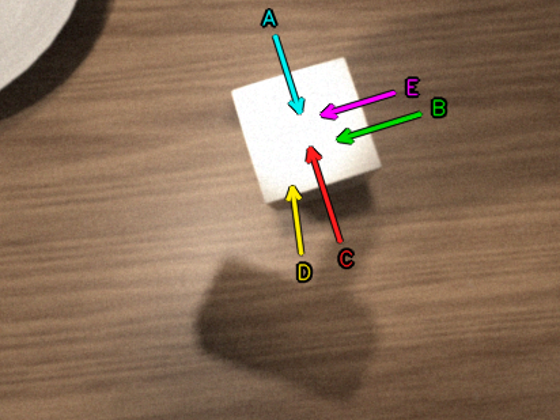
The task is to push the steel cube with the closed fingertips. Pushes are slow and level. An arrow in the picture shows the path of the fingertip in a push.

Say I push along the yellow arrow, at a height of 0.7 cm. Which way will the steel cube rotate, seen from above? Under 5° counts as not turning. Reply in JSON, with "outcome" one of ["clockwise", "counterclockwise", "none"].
{"outcome": "clockwise"}
